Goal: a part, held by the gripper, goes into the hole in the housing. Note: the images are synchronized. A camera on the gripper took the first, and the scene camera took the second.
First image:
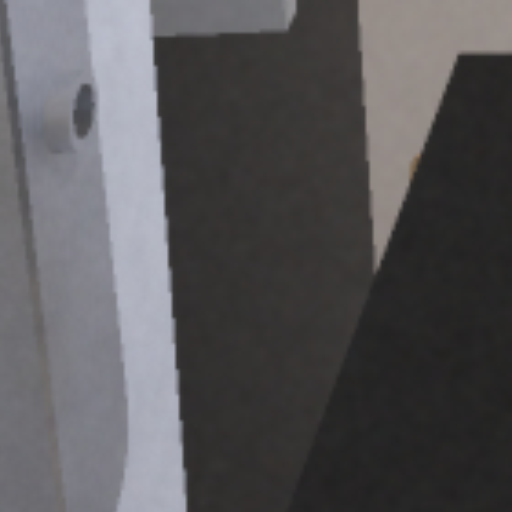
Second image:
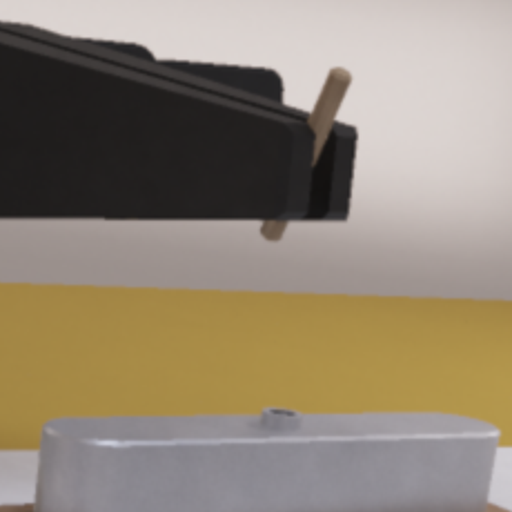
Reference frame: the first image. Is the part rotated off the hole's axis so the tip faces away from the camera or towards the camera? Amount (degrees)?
27 degrees towards

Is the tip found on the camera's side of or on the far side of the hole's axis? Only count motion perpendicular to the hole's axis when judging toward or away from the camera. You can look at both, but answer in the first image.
far side
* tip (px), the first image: [414, 177]
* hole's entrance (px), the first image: [84, 110]
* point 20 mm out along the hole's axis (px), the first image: [277, 102]
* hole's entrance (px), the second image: [282, 412]
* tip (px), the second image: [269, 237]
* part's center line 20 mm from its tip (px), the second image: [310, 144]
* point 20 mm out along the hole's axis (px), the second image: [297, 309]
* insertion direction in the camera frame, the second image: [-0.12, 0.96, 0.26]
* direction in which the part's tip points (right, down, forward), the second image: [-0.32, 0.71, 0.63]
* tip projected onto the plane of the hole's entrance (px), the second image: [245, 415]
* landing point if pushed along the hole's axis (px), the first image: [101, 192]
